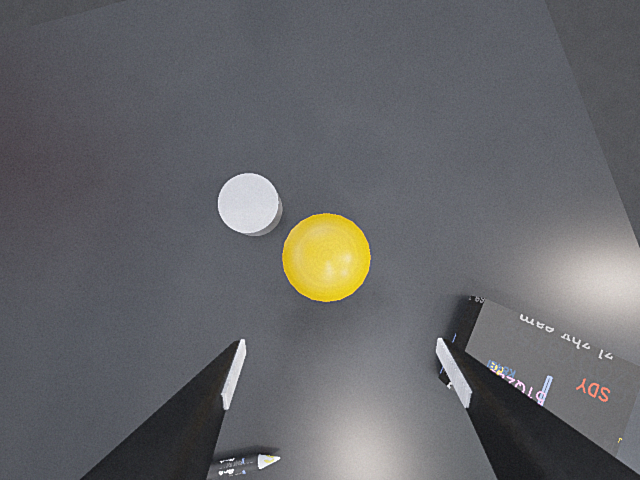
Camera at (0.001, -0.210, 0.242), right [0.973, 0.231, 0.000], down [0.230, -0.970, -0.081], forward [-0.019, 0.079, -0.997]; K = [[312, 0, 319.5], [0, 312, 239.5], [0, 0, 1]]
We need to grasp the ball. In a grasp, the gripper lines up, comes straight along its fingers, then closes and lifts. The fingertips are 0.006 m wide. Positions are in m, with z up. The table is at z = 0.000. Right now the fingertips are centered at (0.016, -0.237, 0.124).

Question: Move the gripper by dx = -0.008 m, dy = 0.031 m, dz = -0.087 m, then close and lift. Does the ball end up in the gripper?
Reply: Yes

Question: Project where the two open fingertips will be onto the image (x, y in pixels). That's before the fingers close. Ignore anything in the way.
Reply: (276, 262) and (384, 261)

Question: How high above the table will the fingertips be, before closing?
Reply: 0.037 m
